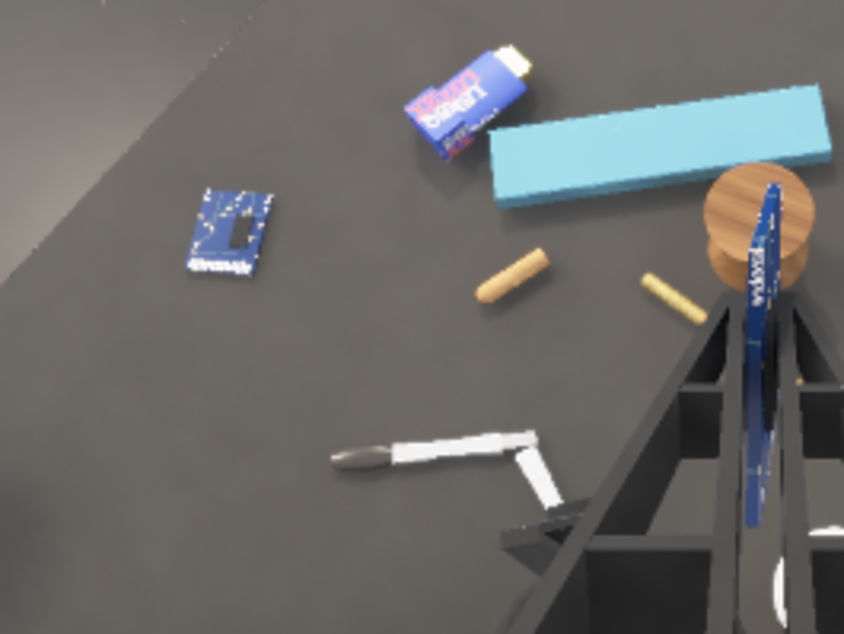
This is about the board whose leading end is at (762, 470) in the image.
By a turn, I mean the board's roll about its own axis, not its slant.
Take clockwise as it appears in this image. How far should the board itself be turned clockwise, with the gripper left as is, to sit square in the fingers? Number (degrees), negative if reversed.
-5
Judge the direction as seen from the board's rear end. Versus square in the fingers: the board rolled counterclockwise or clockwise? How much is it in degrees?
5° clockwise
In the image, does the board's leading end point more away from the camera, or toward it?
Away
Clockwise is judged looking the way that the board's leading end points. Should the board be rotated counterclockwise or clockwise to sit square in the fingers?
Counterclockwise
